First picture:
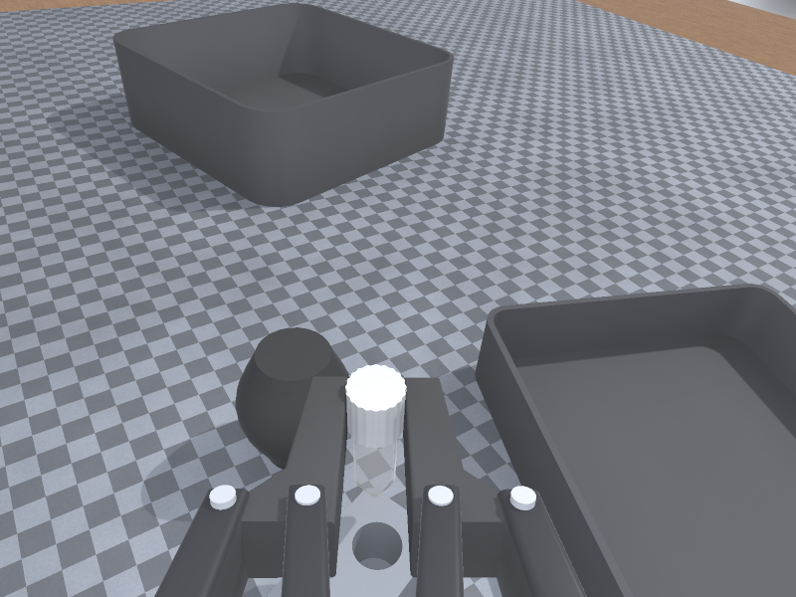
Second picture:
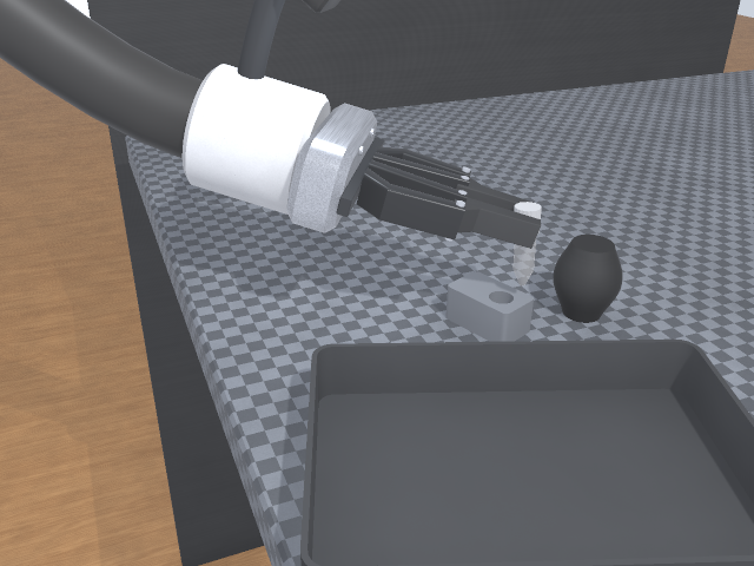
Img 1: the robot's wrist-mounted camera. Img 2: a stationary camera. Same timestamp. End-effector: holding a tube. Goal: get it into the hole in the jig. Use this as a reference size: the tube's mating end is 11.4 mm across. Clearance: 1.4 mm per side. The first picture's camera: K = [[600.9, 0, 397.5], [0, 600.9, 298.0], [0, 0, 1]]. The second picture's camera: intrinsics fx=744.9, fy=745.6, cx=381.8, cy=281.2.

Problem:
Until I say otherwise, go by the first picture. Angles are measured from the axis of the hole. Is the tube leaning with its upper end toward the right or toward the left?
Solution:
Its upper end is leaning toward the left.

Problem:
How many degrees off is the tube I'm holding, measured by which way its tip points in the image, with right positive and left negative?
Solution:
2°

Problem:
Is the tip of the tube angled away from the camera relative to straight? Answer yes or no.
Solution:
yes

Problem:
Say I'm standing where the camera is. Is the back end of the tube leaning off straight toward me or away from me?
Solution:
Toward

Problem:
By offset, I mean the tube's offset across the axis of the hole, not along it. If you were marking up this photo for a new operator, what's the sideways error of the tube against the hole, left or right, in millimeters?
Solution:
Left, 2 mm

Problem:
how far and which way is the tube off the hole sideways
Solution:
2 mm left

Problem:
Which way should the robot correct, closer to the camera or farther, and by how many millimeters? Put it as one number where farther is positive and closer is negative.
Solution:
-11 mm

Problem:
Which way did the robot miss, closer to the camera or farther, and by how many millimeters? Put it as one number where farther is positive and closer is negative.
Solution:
+11 mm

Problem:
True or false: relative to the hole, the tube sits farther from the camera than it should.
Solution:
True
